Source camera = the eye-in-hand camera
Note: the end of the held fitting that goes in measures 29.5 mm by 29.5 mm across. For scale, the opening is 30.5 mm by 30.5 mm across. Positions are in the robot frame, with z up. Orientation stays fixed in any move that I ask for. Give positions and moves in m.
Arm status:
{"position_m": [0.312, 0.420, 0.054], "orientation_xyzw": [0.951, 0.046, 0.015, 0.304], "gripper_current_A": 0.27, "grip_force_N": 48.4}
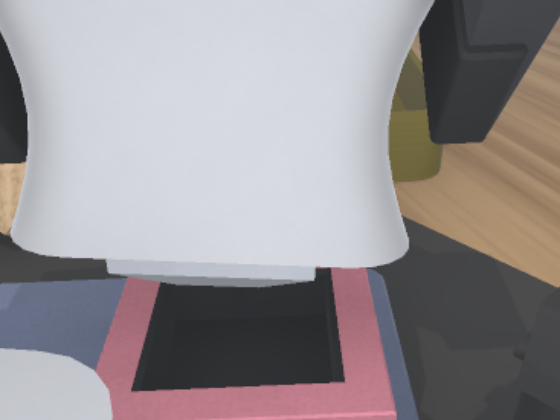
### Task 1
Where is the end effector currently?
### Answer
[0.312, 0.420, 0.054]
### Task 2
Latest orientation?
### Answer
[0.951, 0.046, 0.015, 0.304]
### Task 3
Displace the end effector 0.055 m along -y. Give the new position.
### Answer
[0.312, 0.365, 0.054]
